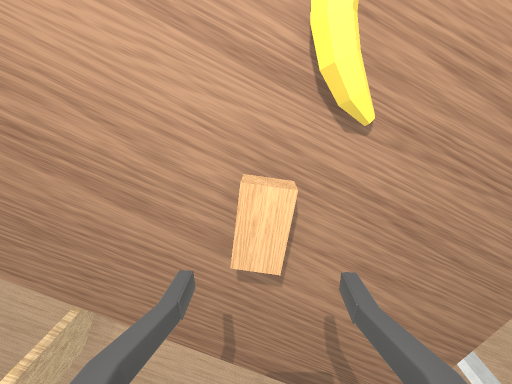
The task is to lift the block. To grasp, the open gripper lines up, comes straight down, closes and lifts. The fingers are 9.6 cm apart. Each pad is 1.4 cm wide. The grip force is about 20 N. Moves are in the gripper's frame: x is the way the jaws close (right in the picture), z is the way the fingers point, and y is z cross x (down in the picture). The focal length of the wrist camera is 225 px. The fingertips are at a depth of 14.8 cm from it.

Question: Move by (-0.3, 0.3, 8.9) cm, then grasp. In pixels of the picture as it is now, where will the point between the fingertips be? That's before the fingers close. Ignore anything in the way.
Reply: (263, 221)

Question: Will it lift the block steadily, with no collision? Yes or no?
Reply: Yes

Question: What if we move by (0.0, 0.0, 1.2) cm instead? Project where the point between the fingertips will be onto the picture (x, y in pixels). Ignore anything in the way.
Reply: (266, 268)

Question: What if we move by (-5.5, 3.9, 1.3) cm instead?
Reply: (195, 307)

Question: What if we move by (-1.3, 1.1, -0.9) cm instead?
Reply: (246, 303)

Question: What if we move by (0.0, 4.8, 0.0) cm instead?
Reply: (266, 333)
